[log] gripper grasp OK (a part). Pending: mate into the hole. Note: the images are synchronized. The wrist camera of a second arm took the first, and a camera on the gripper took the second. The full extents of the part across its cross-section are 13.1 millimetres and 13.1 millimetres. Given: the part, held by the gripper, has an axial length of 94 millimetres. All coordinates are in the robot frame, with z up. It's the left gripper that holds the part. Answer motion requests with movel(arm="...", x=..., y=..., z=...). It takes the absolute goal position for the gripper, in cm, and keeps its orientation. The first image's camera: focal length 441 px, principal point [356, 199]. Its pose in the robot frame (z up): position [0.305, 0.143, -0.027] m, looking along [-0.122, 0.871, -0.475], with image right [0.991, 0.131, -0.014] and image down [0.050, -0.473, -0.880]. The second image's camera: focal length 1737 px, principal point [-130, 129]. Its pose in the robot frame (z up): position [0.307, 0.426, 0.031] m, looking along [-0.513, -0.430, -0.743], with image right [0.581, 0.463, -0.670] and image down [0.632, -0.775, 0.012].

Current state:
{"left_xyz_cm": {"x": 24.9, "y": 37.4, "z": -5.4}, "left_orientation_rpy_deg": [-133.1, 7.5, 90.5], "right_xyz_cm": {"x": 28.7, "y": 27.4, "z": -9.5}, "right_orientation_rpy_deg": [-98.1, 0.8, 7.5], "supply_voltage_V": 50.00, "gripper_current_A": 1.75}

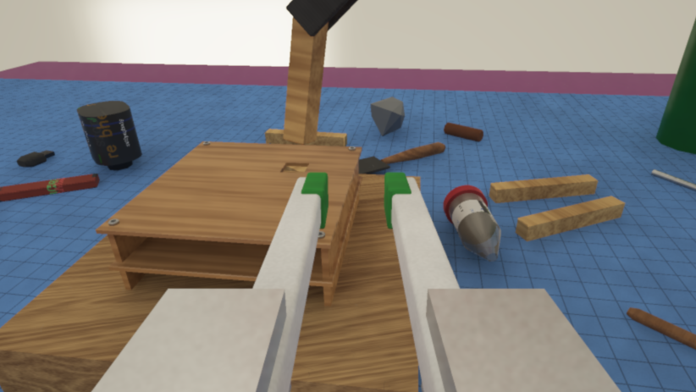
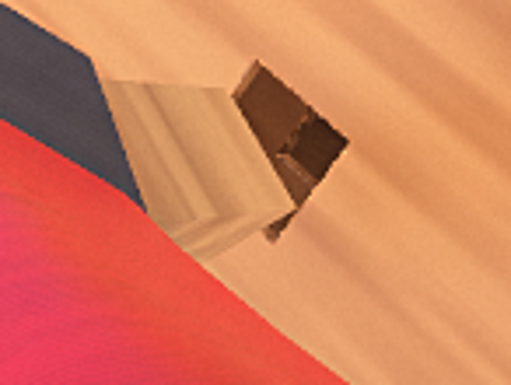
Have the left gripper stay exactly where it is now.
movel(arm="left", x=24.9, y=37.4, z=-5.4)
